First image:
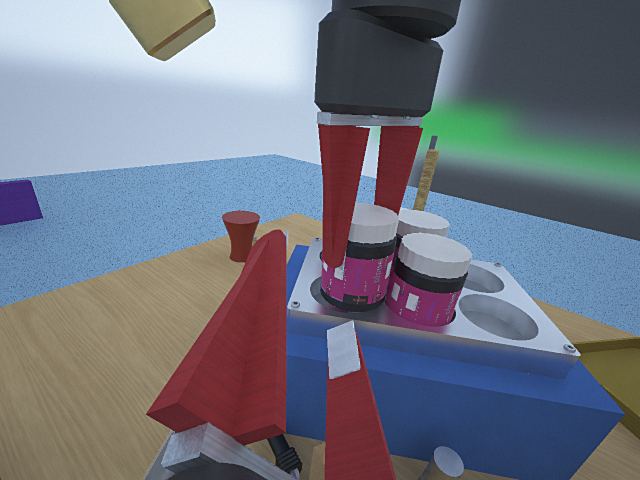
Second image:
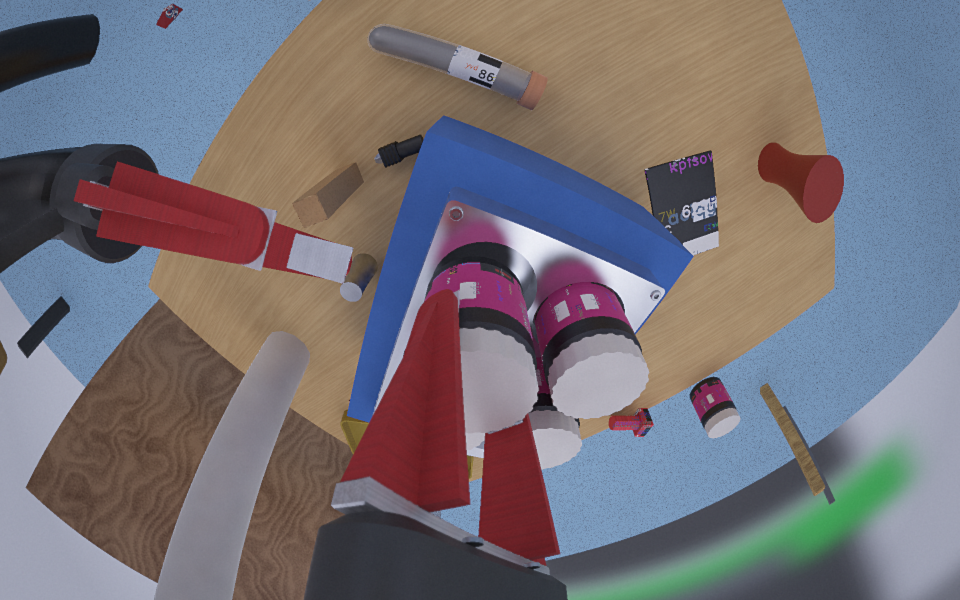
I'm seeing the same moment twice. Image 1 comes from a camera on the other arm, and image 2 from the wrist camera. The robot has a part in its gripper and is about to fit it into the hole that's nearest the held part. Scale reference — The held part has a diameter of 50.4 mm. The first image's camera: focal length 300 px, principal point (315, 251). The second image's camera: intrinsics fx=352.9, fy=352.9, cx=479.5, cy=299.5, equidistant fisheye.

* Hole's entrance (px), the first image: (344, 291)
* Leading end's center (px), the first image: (351, 293)
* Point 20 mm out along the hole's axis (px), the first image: (347, 269)
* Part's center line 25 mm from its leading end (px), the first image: (355, 266)
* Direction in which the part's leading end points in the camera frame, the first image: [-0.07, 0.89, 0.44]
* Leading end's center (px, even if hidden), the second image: (474, 297)
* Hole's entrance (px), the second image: (484, 289)
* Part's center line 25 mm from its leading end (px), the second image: (474, 327)
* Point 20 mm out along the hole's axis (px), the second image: (484, 313)
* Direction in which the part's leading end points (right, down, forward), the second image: [-0.01, -0.56, 0.83]
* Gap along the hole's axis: 0.7 mm
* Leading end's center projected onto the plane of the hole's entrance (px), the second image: (474, 297)
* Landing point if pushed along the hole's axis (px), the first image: (351, 294)

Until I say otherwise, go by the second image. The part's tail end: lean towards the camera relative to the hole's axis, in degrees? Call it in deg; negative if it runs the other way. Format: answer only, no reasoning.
+1

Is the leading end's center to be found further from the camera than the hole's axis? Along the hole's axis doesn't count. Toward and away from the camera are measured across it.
Yes

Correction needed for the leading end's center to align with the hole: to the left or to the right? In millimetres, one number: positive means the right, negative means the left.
+4.9

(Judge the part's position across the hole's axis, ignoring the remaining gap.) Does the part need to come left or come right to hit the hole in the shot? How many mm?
Right, 4.9 mm

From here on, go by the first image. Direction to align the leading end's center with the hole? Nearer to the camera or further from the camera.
Further

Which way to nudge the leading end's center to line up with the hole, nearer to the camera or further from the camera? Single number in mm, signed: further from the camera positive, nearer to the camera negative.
+2.5
